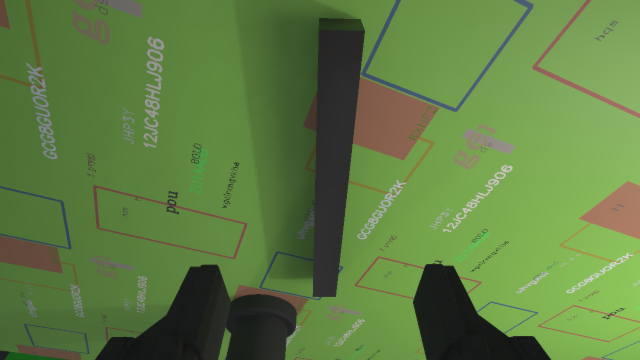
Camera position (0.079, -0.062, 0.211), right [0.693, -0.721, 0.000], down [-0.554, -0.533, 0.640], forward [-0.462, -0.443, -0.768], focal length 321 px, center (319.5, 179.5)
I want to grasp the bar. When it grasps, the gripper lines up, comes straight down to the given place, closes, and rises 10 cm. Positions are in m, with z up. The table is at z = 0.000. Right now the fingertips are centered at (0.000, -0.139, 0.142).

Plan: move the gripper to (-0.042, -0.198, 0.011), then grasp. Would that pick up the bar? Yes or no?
Yes

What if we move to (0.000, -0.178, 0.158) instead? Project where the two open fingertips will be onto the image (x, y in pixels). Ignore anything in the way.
(298, 358) and (484, 358)

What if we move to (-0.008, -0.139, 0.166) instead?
(197, 357) and (416, 356)
